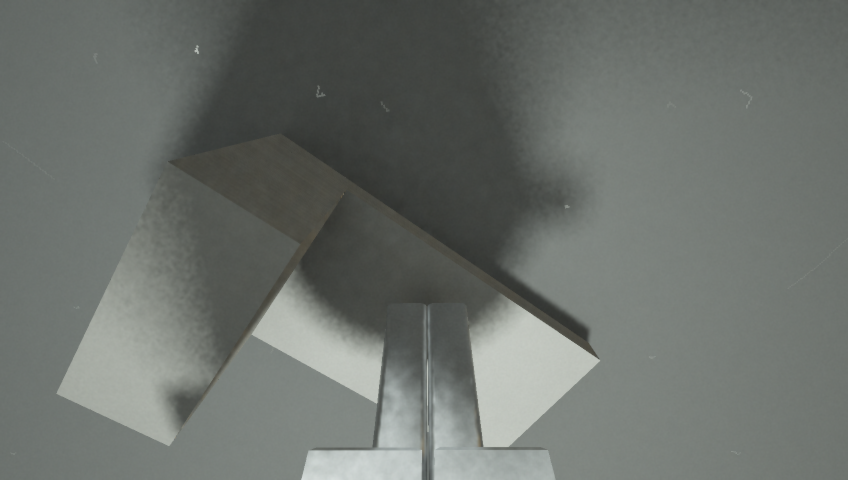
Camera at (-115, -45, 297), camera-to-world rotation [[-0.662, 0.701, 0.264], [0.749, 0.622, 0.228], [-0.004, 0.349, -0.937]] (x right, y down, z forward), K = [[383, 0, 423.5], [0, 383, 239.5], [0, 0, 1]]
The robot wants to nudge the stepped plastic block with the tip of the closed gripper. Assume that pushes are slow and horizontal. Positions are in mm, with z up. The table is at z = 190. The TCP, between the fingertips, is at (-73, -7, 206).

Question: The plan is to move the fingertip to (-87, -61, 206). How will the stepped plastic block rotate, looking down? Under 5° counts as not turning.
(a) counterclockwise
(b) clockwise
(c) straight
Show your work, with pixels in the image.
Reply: The push goes from (427, 318) to (292, 143).
In the image, it goes mostly up.
The center of mass is at (330, 303).
The push's line passes right of the center of mass.
Pushing up, right of the center of mass, turns it counterclockwise.
Answer: a

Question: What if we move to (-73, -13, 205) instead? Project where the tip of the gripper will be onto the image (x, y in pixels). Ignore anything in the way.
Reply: (410, 304)

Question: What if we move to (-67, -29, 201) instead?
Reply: (355, 275)

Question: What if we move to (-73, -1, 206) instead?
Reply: (441, 329)
